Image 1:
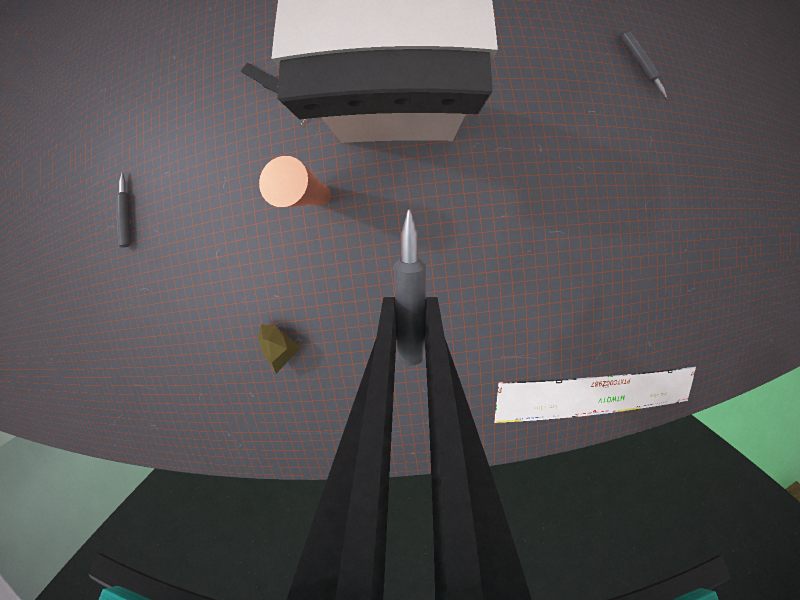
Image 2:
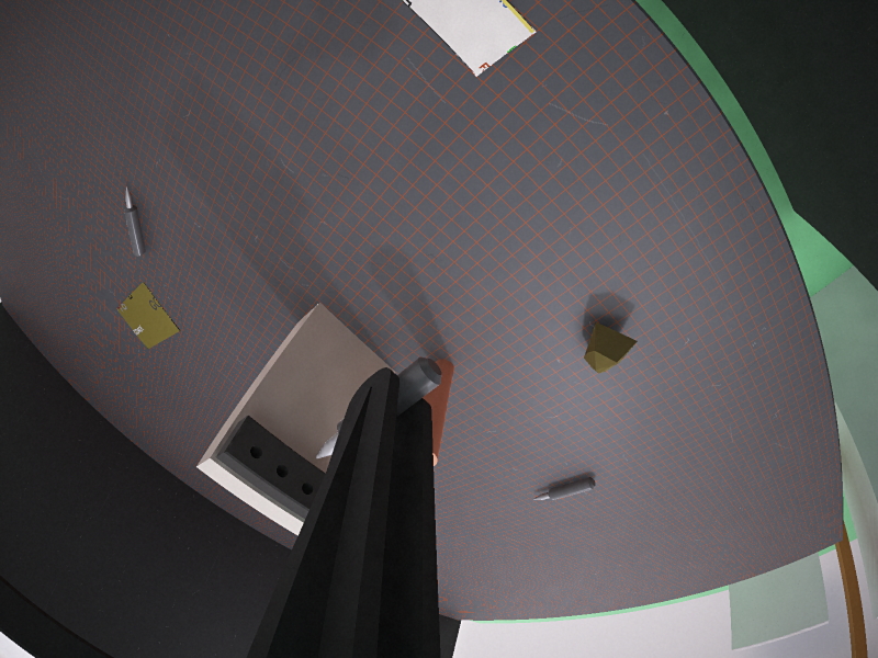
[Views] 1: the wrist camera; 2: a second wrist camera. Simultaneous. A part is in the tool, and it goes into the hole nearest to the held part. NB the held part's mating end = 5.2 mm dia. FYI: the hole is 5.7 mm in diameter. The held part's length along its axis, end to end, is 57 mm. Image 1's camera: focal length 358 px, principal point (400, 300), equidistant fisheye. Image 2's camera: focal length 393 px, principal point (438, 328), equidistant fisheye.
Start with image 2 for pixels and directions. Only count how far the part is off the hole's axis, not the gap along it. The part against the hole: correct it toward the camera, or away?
away
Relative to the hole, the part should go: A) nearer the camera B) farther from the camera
B
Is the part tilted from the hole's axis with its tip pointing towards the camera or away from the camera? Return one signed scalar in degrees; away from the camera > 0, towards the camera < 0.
-16
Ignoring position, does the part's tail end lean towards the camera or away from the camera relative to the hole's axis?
Away
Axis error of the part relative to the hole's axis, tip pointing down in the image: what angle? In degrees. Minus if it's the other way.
13
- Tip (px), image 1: (409, 210)
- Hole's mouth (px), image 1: (403, 101)
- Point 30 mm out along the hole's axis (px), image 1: (404, 196)
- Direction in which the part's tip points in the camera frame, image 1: [-0.02, -0.85, -0.52]
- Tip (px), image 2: (316, 457)
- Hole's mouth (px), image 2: (282, 471)
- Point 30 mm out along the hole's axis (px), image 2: (315, 459)
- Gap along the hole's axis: 34.0 mm
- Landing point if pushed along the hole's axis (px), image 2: (278, 471)
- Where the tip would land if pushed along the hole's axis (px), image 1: (407, 100)
